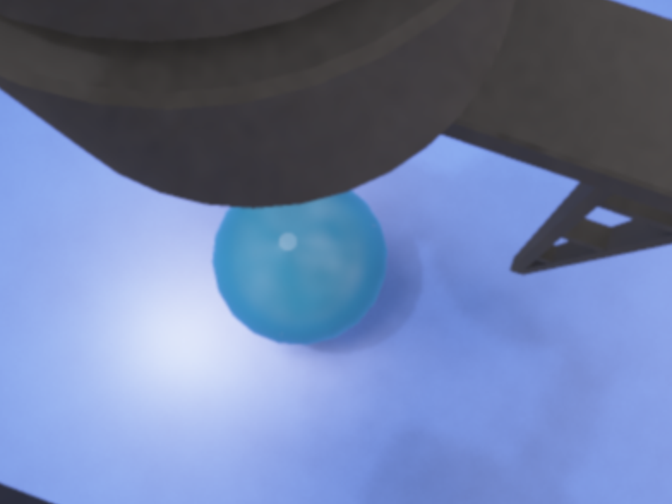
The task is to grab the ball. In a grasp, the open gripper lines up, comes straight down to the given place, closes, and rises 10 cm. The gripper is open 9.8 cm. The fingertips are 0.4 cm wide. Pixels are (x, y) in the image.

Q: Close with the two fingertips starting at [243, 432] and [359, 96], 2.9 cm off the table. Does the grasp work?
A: Yes
